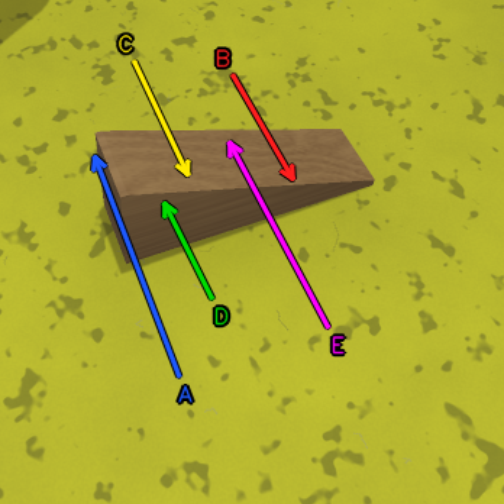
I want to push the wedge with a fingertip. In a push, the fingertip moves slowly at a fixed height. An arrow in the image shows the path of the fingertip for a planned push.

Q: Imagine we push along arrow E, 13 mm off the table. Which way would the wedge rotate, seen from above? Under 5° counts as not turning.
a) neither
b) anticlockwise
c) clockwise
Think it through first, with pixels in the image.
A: The push goes from [327, 326] to [229, 143].
In the image, it goes mostly up.
The center of mass is at [208, 183].
The push's line passes right of the center of mass.
Pushing up, right of the center of mass, turns it counterclockwise.
Answer: b
